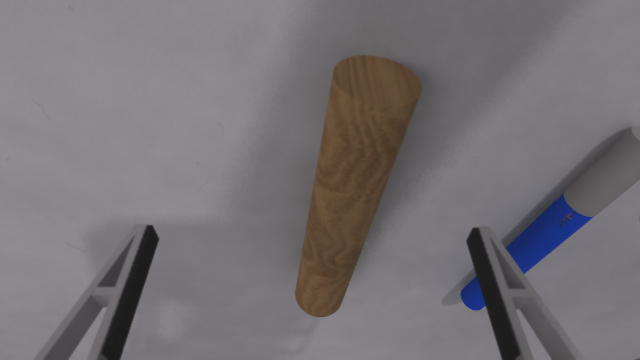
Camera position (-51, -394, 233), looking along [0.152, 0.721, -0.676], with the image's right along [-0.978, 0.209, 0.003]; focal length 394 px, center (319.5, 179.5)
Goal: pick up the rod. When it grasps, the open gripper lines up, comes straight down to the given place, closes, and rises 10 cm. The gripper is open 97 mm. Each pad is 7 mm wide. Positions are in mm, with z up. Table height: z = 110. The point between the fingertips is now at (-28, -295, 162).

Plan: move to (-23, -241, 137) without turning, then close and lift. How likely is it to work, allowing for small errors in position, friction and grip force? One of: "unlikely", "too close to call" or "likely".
unlikely
